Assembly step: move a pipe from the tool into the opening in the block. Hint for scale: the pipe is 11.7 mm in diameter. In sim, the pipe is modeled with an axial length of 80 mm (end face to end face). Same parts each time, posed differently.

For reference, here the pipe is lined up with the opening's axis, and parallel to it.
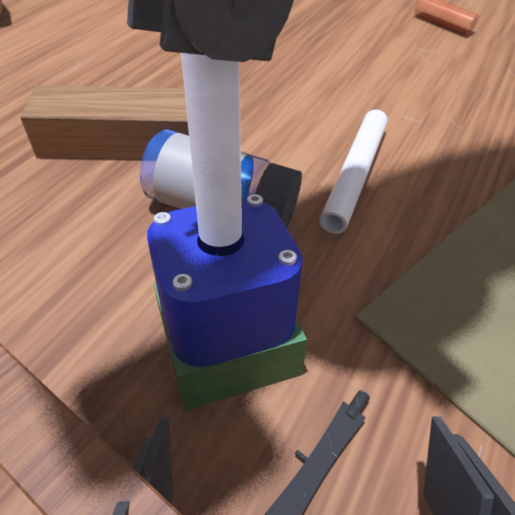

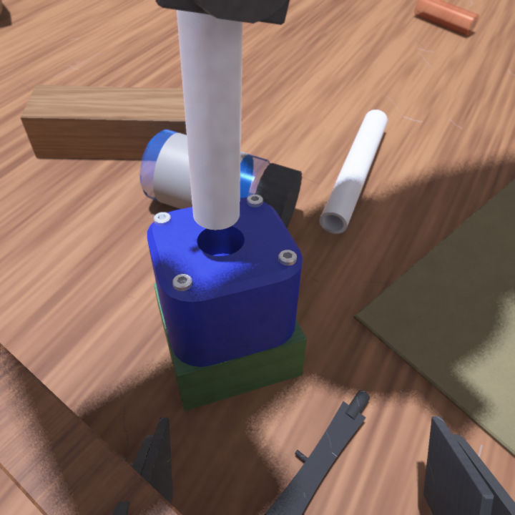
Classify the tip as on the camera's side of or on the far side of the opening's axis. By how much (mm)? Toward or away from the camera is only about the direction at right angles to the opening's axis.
camera's side, 4 mm
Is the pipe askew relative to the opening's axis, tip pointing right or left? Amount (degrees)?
left, 1 degree
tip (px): (216, 213)
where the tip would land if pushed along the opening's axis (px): (218, 248)
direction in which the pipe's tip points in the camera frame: [-0.04, 0.68, 0.73]

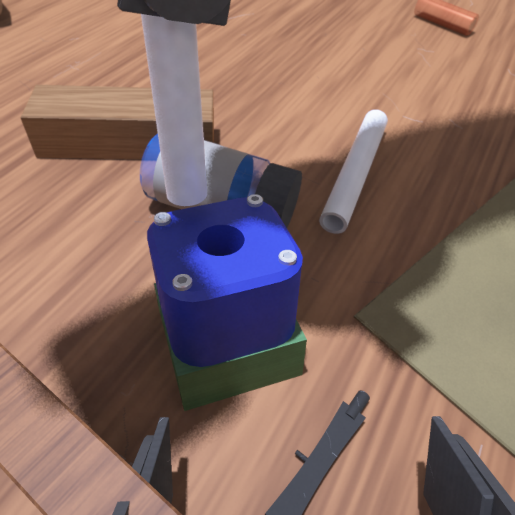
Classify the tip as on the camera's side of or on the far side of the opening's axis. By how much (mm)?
far side, 15 mm
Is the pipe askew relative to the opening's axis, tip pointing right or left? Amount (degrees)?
0 degrees
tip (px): (187, 193)
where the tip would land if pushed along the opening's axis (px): (188, 208)
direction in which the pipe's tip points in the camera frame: [-0.02, 0.71, 0.70]

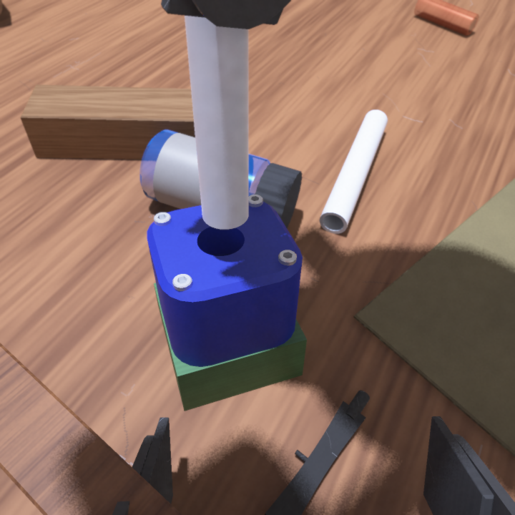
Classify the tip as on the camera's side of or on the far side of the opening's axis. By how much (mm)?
camera's side, 4 mm
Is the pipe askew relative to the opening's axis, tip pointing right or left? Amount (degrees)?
0 degrees
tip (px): (225, 214)
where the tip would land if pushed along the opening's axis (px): (227, 249)
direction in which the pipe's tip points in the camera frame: [-0.01, 0.73, 0.69]

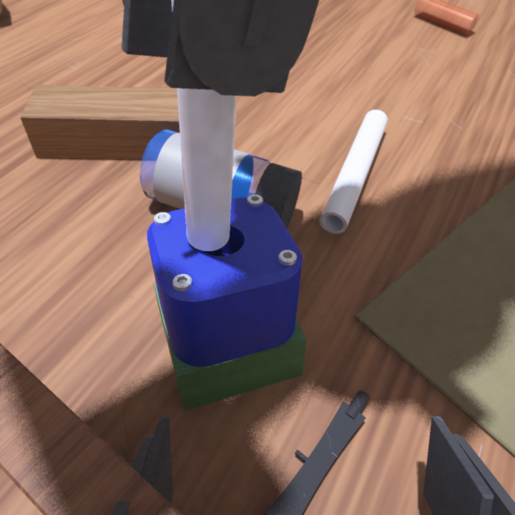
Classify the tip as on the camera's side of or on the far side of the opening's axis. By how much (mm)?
0 mm
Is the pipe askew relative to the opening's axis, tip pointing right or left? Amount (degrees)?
left, 3 degrees
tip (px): (208, 234)
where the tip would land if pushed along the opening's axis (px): (208, 239)
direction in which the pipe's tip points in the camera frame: [-0.08, 0.61, 0.79]

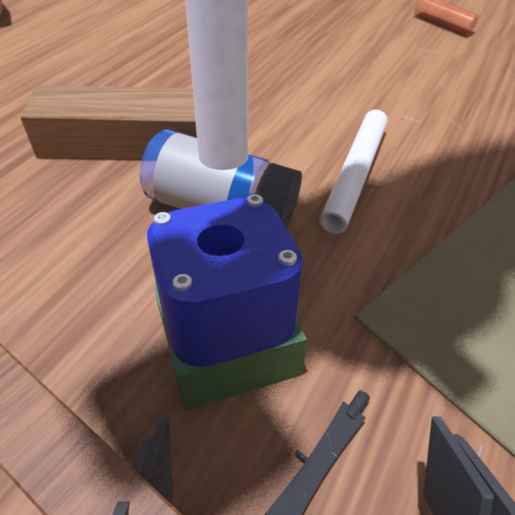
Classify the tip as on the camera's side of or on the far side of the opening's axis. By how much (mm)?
0 mm
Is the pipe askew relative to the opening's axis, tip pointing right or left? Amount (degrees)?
0 degrees
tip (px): (223, 156)
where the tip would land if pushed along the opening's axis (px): (227, 240)
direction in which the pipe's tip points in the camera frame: [-0.01, 0.72, 0.69]

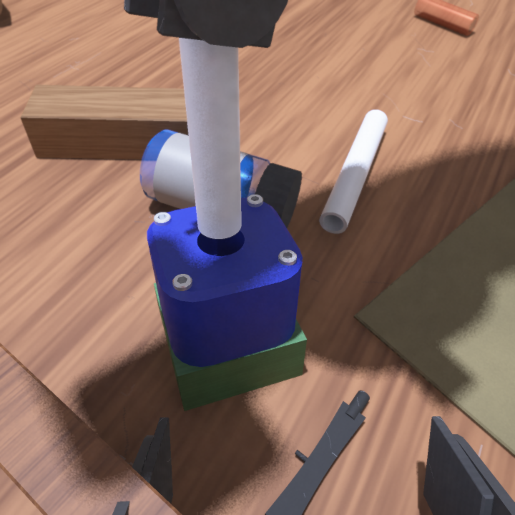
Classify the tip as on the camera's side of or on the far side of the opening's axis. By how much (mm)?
0 mm
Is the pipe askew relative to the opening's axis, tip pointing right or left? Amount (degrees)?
0 degrees
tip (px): (219, 224)
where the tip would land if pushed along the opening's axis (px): (220, 239)
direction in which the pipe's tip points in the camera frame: [-0.01, 0.73, 0.69]
